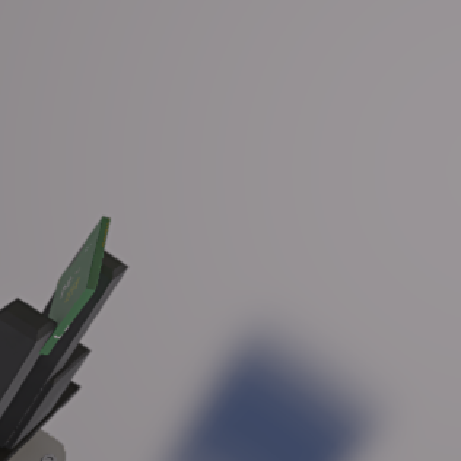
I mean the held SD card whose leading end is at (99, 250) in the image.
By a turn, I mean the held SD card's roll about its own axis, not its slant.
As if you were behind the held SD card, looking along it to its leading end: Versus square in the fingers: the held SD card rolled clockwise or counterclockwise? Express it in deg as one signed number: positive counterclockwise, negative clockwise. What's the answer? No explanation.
-31

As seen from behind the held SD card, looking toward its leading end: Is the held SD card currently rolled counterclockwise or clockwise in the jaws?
clockwise
